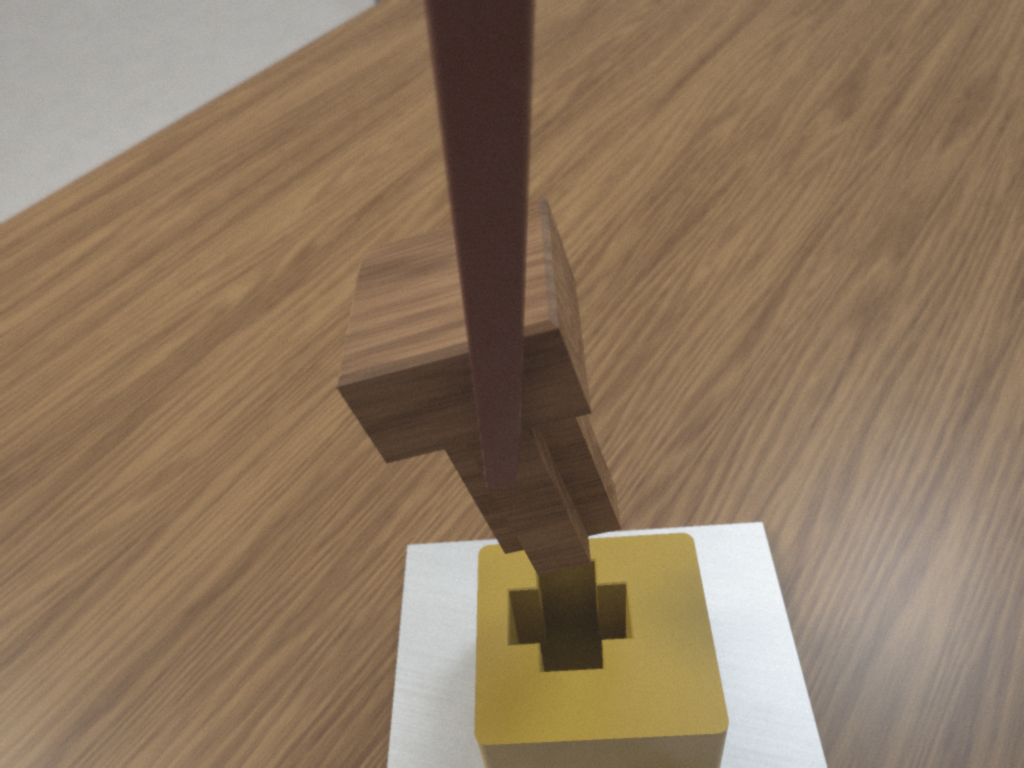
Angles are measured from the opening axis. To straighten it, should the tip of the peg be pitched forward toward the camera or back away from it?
The tip should be pitched back away from the camera.
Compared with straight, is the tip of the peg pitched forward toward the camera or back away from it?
The tip is pitched forward toward the camera.
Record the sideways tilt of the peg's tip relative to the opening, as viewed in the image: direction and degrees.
Right, 13°
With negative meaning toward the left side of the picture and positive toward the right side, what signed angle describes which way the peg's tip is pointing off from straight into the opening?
+13°
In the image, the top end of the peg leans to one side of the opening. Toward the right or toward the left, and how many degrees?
Toward the left, 13°
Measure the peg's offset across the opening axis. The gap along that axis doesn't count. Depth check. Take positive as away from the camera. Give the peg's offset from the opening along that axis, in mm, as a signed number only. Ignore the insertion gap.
+4.0
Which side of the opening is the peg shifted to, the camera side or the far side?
The far side, 4.0 mm.
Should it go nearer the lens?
Yes
